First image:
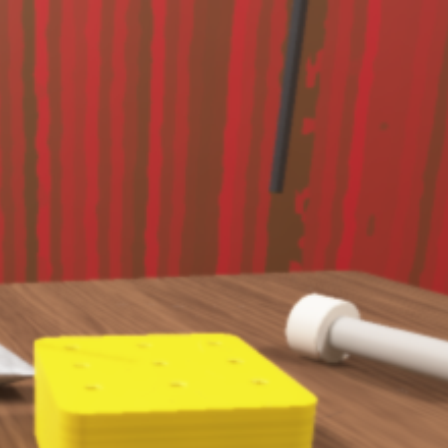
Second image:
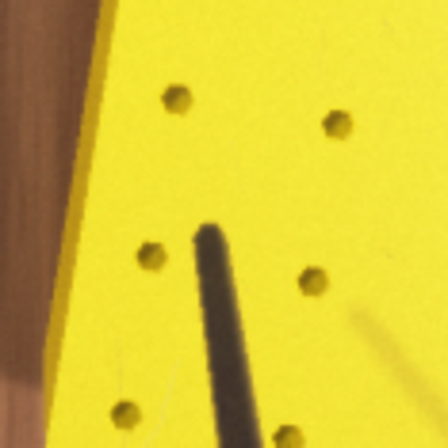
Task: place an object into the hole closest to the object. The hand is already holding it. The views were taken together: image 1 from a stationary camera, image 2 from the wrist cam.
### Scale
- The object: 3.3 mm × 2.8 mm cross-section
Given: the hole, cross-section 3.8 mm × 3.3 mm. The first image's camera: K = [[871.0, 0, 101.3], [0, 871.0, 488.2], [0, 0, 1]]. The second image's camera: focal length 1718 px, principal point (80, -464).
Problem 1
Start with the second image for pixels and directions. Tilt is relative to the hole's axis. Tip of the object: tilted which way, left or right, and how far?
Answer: 2° to the right

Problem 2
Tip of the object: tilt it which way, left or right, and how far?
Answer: 2° to the left
